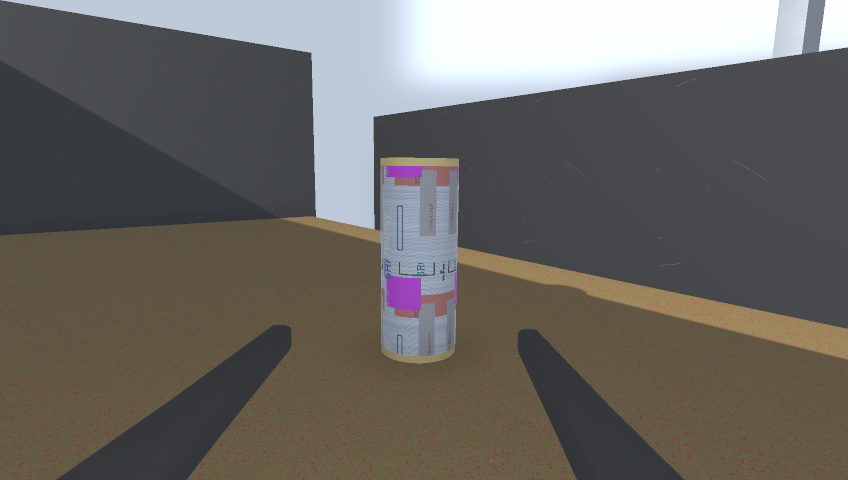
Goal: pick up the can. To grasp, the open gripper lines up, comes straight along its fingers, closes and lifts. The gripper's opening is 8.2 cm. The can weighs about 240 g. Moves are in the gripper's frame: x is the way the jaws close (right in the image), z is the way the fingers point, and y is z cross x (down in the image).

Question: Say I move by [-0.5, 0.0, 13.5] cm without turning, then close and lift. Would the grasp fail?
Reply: Yes
